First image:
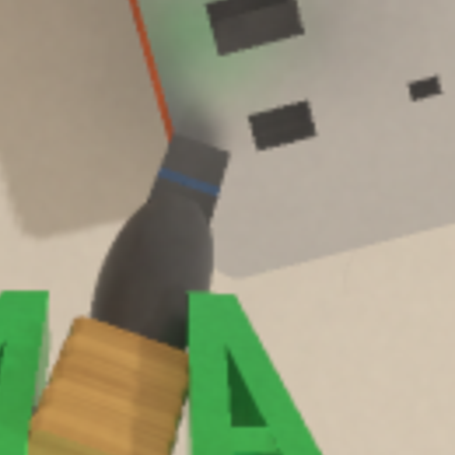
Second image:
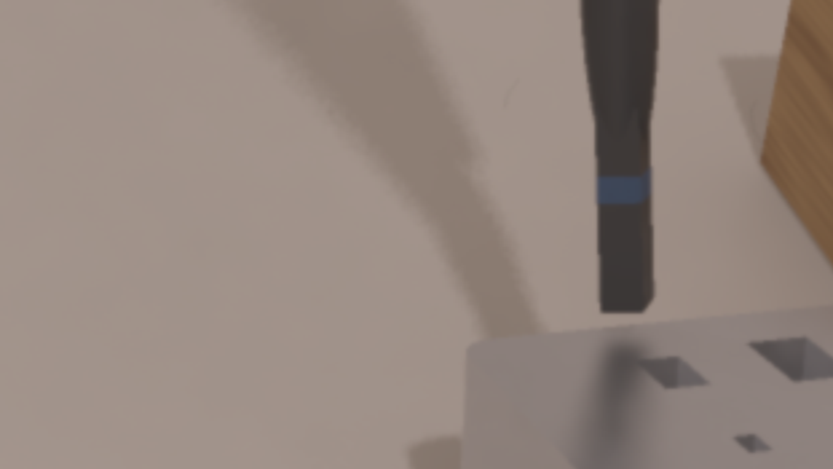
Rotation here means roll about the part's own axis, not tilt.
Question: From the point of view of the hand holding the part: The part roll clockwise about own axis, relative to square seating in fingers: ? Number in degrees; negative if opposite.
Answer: 16
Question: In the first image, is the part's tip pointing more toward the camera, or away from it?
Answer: Away
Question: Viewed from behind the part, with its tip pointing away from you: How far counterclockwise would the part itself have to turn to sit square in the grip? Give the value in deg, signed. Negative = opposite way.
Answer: 16
